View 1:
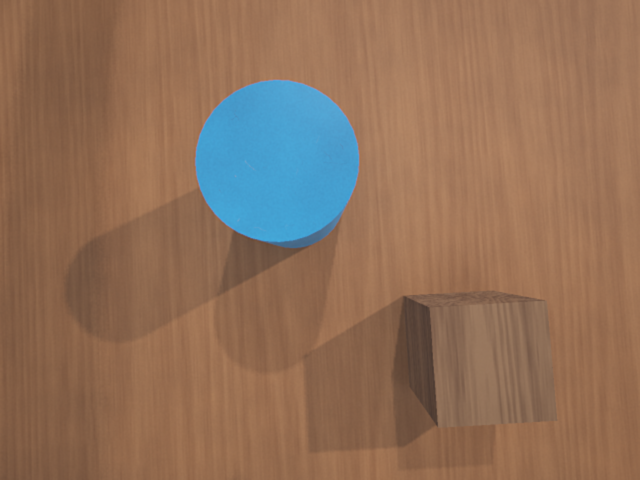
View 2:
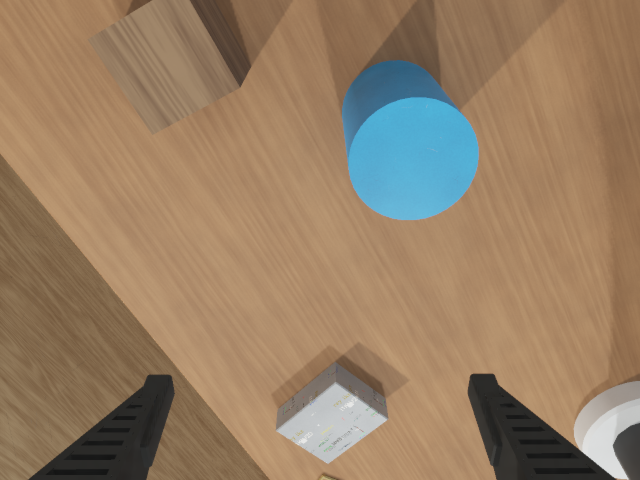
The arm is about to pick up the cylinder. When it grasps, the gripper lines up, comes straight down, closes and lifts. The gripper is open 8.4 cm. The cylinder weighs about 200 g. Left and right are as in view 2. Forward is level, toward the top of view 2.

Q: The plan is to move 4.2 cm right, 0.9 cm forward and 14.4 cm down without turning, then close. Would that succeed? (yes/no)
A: yes
